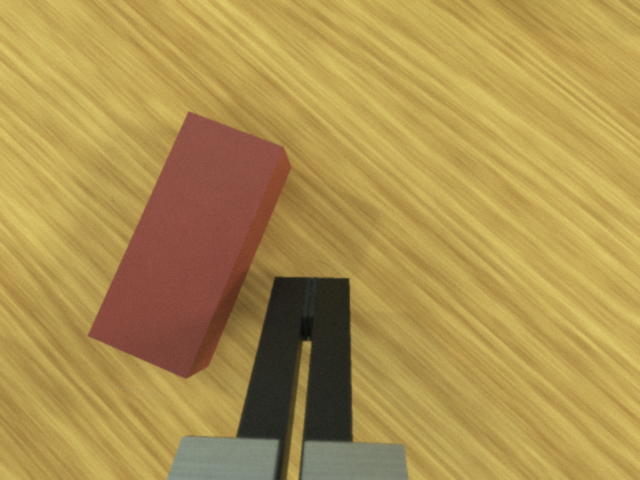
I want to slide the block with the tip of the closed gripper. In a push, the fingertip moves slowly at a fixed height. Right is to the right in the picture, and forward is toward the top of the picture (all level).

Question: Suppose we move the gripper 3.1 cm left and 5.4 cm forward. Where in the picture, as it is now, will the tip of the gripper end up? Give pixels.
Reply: (232, 150)

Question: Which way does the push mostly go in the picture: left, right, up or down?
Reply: up

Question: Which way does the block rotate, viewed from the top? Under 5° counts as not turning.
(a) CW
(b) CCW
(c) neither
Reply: b

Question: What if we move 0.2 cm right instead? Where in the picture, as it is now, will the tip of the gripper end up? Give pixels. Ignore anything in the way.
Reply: (318, 288)

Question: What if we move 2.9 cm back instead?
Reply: (312, 369)
